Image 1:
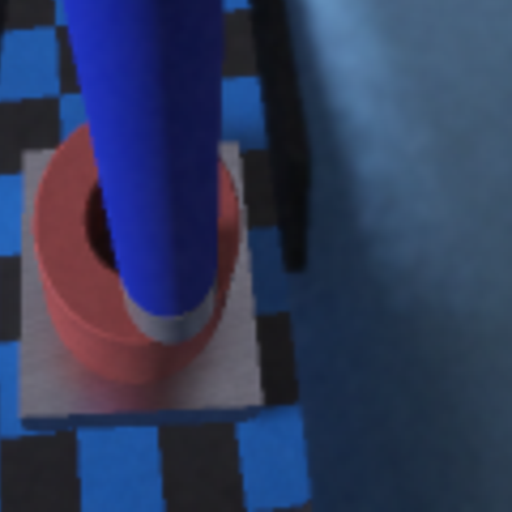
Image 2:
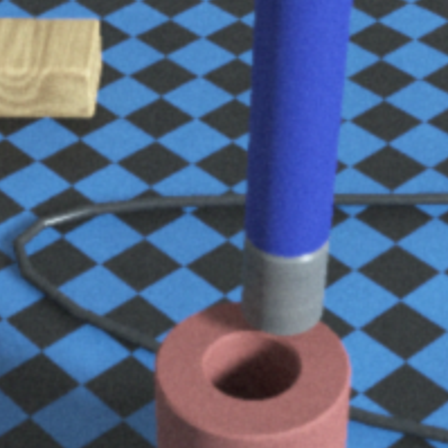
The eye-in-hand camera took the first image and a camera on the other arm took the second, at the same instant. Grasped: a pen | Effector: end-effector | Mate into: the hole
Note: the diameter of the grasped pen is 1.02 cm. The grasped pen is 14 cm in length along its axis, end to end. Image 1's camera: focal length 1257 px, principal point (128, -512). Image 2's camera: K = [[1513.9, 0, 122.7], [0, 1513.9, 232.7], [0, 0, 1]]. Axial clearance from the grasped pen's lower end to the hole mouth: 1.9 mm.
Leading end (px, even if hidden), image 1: (170, 290)
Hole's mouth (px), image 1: (136, 218)
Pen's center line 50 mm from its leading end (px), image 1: (157, 149)
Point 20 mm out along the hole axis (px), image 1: (137, 166)
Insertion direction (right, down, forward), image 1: [0.00, 0.69, 0.72]
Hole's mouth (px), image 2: (251, 364)
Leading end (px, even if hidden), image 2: (281, 312)
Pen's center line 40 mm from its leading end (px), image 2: (299, 48)
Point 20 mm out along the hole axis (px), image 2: (253, 239)
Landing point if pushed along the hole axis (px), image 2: (280, 323)
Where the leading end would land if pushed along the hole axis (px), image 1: (169, 294)
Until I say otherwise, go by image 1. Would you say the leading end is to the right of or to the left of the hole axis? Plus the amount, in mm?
Right, 3.6 mm
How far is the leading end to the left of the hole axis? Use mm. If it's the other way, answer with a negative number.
-3.6
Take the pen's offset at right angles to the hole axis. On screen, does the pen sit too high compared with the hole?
No
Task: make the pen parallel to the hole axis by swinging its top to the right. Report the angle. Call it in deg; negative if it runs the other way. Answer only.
3
